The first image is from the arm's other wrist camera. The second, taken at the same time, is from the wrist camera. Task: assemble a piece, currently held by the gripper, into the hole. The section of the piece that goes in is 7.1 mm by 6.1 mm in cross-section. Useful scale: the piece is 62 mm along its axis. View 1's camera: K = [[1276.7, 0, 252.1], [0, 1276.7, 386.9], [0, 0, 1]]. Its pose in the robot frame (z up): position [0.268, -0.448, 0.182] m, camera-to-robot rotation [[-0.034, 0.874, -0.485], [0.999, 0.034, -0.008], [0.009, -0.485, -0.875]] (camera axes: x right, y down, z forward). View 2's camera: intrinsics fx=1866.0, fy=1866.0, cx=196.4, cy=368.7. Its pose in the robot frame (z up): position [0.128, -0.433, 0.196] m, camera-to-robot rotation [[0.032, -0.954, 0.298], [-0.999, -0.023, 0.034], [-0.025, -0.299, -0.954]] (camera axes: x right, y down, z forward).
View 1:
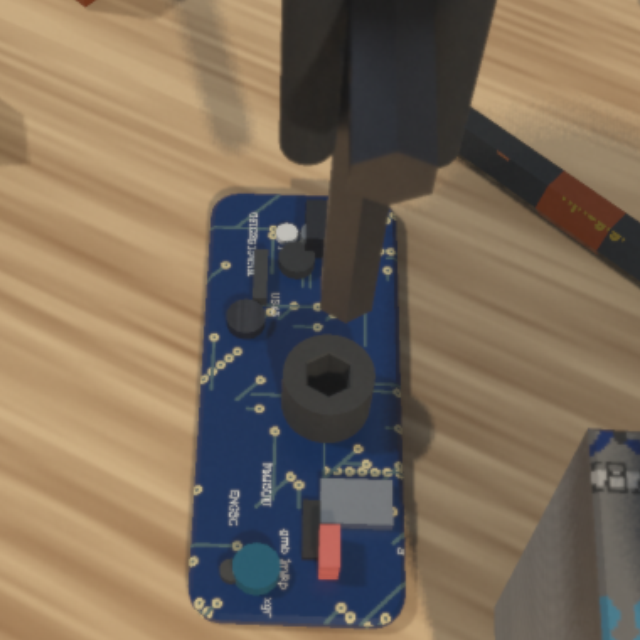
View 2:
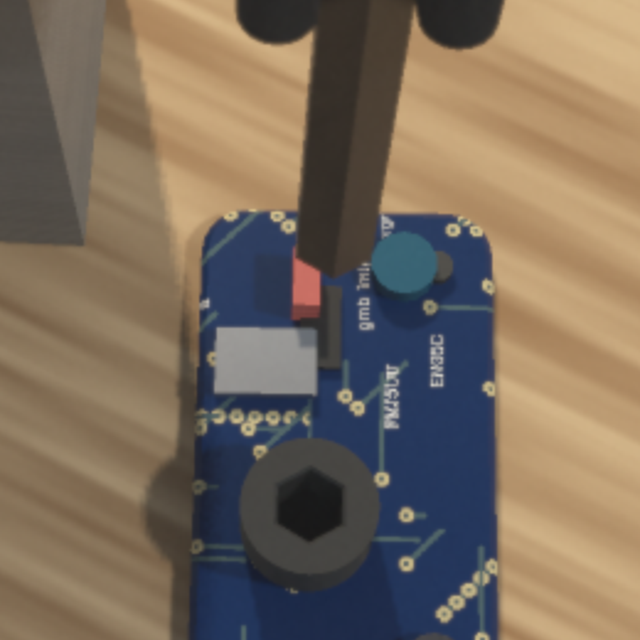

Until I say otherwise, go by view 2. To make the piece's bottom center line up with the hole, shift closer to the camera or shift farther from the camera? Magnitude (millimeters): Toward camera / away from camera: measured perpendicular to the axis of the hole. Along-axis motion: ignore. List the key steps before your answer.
View 2: bottom at [333, 242], hole at [309, 505]
View 1: bottom at [345, 298], hole at [329, 373]
Let g be the gap along the axis, d the offset away from view 2's camera, and s the offset to the right in view 2
s ≈ -1.0 mm
In view 2 it looks 21.5 mm out along the axis: 0.23 g + 0.97 d + 0.01 s = 21.5
In view 1 it looks 9.2 mm out along the axis: 0.5 g - 0.87 d + 0.01 s = 9.2
Solving: g = 40.4 mm, d = 12.6 mm
=> Closer, 12.6 mm
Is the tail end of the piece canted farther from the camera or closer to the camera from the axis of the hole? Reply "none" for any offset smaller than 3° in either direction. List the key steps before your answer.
If it were straight, the piece would be seen about 21° from end-on
It's seen about 27° from end-on
Its tail end leans 27 - 21 = 6° farther from the camera, so its bottom points closer to the camera
=> Farther
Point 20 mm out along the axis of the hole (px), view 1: [338, 302]
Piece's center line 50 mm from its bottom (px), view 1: [381, 25]
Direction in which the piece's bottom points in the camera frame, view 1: [0.01, 0.39, 0.92]
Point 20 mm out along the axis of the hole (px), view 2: [317, 454]
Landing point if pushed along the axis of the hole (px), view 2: [315, 385]
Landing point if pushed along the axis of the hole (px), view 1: [325, 447]
